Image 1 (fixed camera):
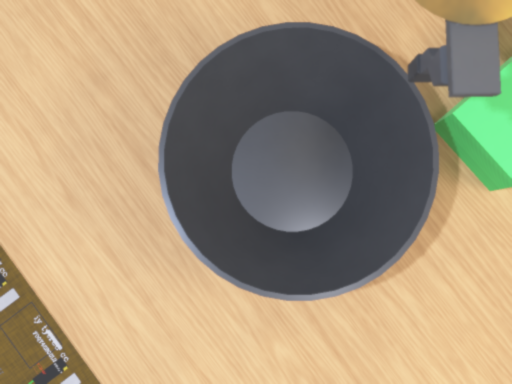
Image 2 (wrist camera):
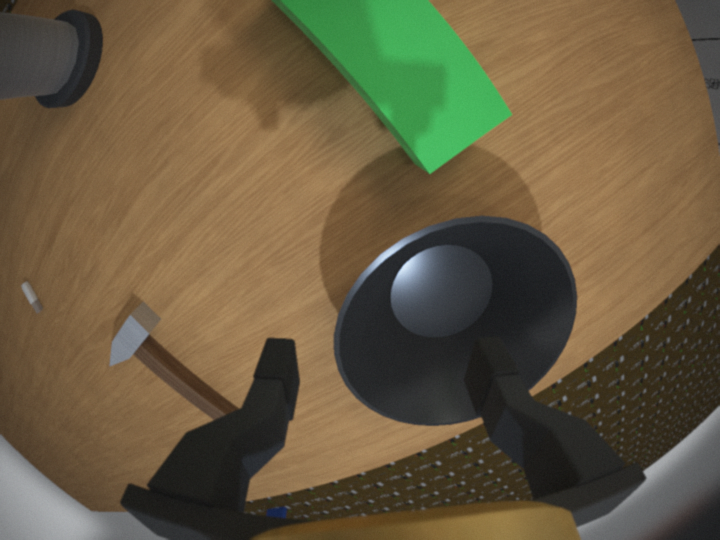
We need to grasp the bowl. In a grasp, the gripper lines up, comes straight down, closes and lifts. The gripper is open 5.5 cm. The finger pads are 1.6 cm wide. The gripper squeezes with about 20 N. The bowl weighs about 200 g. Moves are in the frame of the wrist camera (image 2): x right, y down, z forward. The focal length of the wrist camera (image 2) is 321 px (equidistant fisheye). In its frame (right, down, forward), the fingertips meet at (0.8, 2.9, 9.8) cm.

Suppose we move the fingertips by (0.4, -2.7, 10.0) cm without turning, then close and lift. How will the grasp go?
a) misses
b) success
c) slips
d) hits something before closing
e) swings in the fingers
e
